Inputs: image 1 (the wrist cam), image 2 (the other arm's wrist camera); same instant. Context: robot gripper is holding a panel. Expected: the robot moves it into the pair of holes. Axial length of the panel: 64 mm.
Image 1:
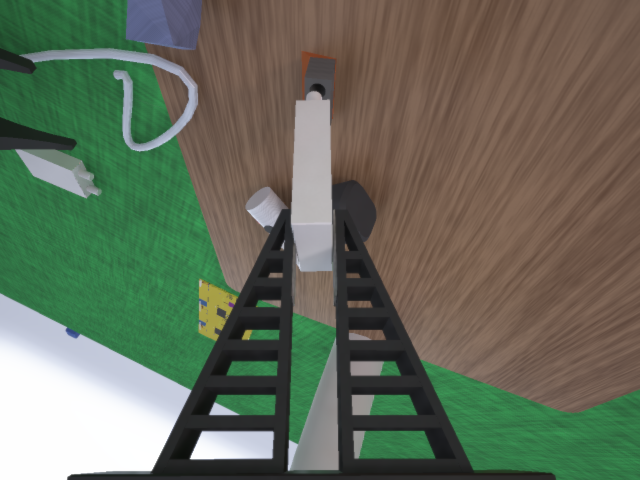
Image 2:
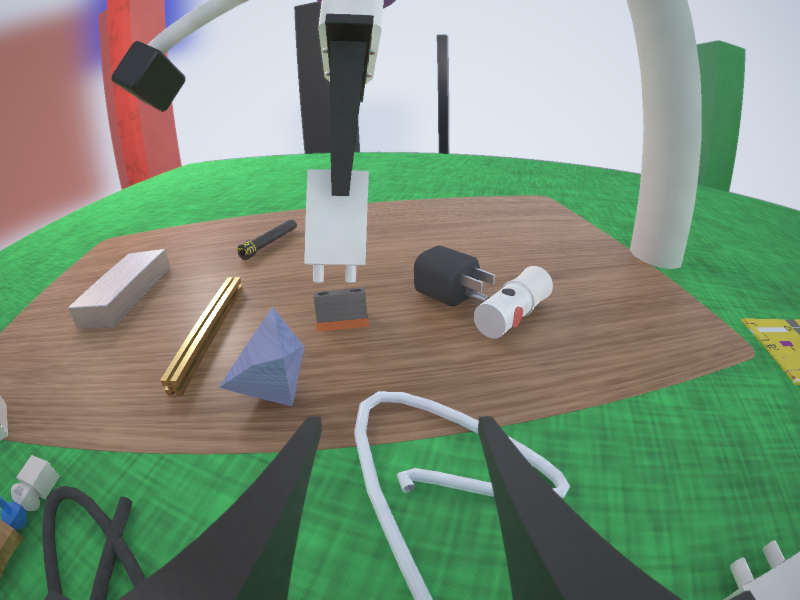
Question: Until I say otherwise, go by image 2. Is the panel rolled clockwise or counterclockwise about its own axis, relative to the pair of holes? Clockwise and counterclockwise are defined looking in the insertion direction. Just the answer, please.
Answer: Counterclockwise
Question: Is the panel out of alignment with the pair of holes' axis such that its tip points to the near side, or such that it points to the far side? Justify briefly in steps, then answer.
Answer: If it were straight, the panel would be seen about 76° from end-on
It's seen about 84° from end-on
Its back end leans 84 - 76 = 8° to the far side, so its tip points to the near side
Final answer: Near side
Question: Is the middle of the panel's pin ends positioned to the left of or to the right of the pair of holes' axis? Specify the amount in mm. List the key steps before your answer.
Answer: Tip at [334, 282], pair of holes at [339, 292]
Gap along the axis ≈ 6.2 mm
Pushed straight in, it lands at [335, 292]
Its miss has a component of 3.9 px left
Scale that way ≈ 1.71 px/mm
Offset = 3.9 / 1.71 = 2.3 mm
Final answer: Left, 2.3 mm
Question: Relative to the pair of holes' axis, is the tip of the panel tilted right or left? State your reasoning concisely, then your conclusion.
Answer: Tip at [334, 282]
30 mm back along its center line: [335, 230]
If it were straight, that would be at [329, 230]
The difference has a component of 6.5 px right
At about 1.75 px/mm, that's 6.5 / 1.75 = 3.7 mm
Its back end leans asin(3.7 / 30) = 7° that way, so its tip points left
Final answer: Left
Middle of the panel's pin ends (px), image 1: [315, 114]
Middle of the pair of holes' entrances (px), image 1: [317, 110]
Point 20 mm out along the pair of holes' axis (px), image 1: [310, 140]
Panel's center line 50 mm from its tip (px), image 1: [314, 215]
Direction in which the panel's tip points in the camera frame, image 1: [0.00, -0.87, 0.49]
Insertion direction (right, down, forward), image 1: [0.13, -0.80, 0.58]
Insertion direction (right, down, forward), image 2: [0.06, 0.95, 0.29]
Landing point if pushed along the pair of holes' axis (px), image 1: [317, 106]
